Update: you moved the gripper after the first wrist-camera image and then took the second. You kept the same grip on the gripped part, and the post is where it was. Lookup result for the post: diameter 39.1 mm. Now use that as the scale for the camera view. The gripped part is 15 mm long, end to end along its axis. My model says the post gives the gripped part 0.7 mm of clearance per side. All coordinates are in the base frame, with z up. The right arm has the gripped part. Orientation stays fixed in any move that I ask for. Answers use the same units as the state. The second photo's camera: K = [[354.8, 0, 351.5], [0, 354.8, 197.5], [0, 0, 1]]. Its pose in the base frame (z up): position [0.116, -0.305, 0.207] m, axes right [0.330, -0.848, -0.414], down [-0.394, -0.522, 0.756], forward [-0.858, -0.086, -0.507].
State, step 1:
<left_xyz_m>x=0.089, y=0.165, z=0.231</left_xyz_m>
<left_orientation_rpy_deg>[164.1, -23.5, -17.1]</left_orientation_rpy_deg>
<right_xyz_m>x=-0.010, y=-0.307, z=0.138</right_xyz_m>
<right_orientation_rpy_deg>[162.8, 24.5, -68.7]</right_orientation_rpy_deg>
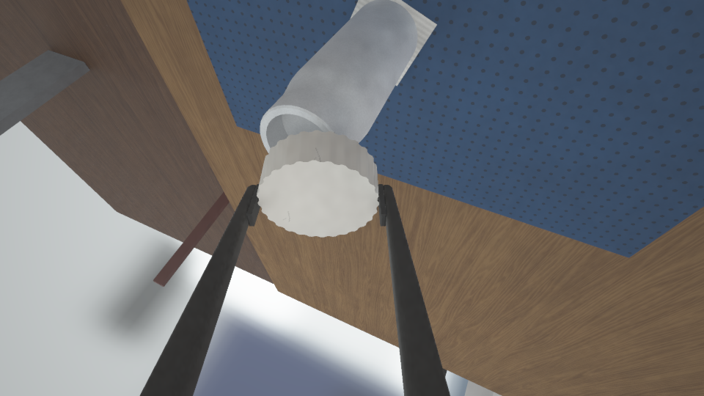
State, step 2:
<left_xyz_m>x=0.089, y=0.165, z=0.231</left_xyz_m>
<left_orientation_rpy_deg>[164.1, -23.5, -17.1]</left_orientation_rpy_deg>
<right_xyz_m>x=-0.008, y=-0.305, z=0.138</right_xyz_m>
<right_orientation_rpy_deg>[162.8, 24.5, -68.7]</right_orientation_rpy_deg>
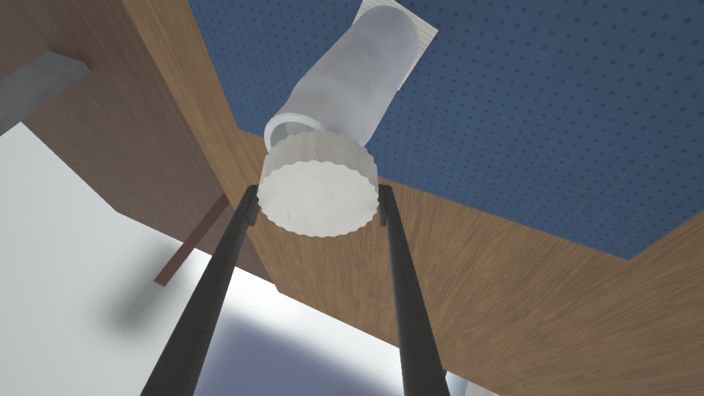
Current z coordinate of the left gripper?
0.231 m
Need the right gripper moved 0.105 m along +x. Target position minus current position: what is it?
x=0.105, y=0.000, z=0.000
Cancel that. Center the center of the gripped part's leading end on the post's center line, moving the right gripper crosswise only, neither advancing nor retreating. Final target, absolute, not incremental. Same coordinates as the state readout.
x=-0.013, y=-0.294, z=0.139
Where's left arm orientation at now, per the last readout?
[164.1, -23.5, -17.1]
